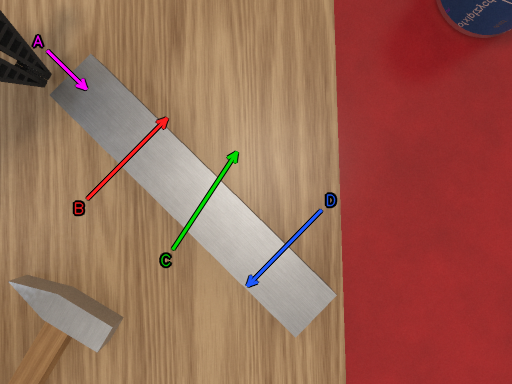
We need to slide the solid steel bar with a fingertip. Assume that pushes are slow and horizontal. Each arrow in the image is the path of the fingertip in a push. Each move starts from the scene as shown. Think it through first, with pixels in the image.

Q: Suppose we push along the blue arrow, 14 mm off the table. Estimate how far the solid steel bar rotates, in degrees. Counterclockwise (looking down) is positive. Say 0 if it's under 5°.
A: Center of mass: (195, 194)
Path: (320, 210) to (248, 285)
Looking along the push, its line passes 74 mm left of the center of mass.
Pushing on the left turns it clockwise.
Answer: -19

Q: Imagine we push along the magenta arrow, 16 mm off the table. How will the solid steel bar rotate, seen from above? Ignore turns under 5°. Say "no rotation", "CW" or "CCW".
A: Center of mass: (195, 194)
Path: (48, 51) to (85, 88)
The line of the push goes through the center of mass.
That leaves almost no lever to turn it.
Answer: no rotation
